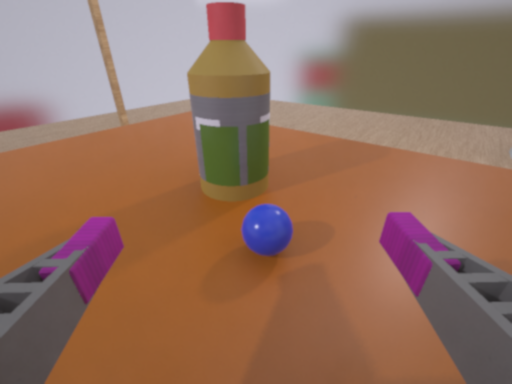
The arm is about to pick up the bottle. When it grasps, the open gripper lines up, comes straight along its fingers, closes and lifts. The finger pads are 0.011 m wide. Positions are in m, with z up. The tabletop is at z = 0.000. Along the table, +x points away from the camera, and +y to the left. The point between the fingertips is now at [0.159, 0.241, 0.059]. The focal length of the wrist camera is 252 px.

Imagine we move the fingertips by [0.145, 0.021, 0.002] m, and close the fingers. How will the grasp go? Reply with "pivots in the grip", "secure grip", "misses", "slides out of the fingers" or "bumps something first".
secure grip

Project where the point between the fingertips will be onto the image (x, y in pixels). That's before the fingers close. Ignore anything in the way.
[230, 124]
